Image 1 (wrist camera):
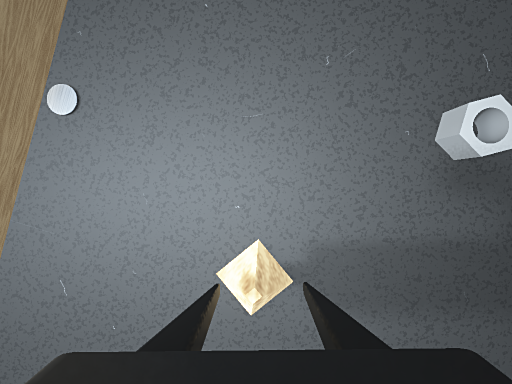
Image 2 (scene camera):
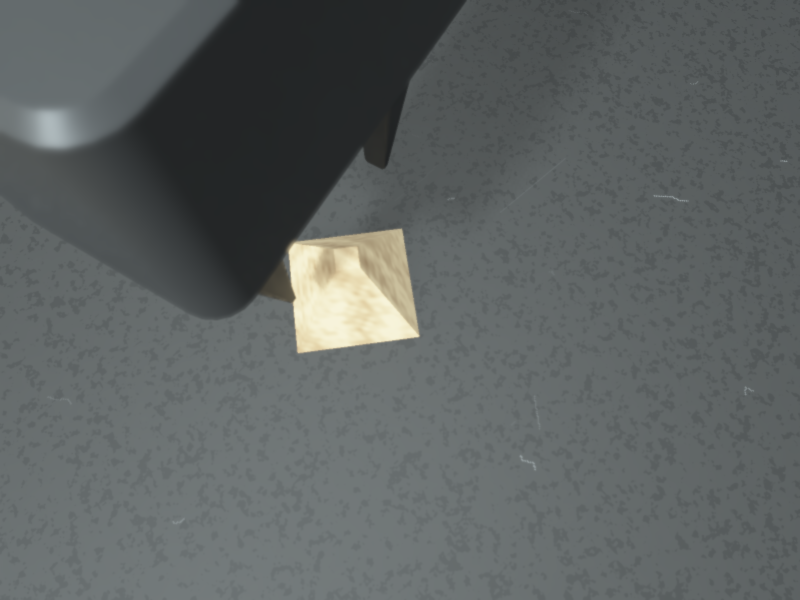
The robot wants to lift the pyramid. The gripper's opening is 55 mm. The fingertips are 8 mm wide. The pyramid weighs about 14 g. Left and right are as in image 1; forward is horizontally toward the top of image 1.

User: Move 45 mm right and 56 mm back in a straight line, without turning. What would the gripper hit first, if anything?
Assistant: Nothing
